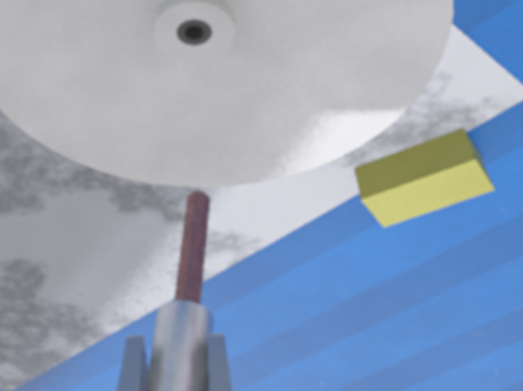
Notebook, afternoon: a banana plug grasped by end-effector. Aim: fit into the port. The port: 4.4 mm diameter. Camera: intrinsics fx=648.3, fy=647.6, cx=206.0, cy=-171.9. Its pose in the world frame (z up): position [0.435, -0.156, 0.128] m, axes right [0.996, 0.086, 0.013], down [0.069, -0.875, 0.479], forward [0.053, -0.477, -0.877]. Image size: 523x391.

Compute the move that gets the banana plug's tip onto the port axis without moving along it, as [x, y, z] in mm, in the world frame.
[-0.9, -0.3, 0.0]
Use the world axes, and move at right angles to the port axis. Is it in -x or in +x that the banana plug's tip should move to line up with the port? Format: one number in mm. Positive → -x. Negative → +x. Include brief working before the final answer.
Move right ≈ -0.9 mm, along [1.00, 0.08, 0.00]
Move away from the camera ≈ 0.3 mm, along [0.08, -1.00, 0.00]
x: -0.9 × 1.0 + 0.3 × 0.08 = -0.9 mm
So: 0.9
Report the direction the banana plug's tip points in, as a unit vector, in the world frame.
[0.11, 0.02, -0.99]
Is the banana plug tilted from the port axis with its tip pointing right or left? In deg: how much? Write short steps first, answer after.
Tip at (199, 195)
20 mm back along its center line: (183, 331)
If it were straight, that would be at (199, 332)
The difference has a component of 15.9 px left
At about 6.99 px/mm, that's 15.9 / 6.99 = 2.3 mm
Its back end leans asin(2.3 / 20) = 7° that way, so its tip points right
So: right, 7 deg
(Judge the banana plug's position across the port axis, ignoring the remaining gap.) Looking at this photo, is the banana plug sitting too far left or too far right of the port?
It's sitting too far right.
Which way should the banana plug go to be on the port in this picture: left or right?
left
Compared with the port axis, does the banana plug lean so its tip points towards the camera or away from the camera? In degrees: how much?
0 deg
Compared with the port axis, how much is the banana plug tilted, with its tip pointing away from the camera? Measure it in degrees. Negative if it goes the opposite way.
0
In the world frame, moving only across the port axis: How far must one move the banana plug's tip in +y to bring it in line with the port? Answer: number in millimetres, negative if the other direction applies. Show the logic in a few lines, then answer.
Move right ≈ -0.9 mm, along [1.00, 0.08, 0.00]
Move away from the camera ≈ 0.3 mm, along [0.08, -1.00, 0.00]
y: -0.9 × 0.08 + 0.3 × -1.0 = -0.4 mm
So: -0.4
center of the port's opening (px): (194, 32)
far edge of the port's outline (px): (194, 39)
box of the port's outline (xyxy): [184, 25, 204, 39]
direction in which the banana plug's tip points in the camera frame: [0.10, -0.48, 0.87]
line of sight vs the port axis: 46 deg
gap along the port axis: 37.1 mm
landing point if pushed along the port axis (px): (198, 31)
